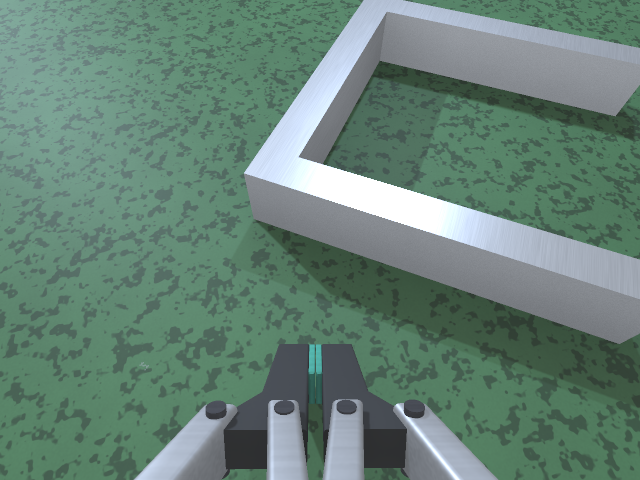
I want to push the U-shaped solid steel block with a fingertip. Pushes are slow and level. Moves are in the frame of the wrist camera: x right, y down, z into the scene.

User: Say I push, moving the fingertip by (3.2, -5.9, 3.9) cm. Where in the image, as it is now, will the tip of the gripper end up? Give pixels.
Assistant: (394, 187)

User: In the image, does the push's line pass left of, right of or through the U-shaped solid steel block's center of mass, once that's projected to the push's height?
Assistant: Through it

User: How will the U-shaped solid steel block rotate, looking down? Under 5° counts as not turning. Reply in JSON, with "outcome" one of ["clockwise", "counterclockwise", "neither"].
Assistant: {"outcome": "neither"}

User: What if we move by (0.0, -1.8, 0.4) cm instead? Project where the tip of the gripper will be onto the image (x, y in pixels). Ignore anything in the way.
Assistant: (315, 299)
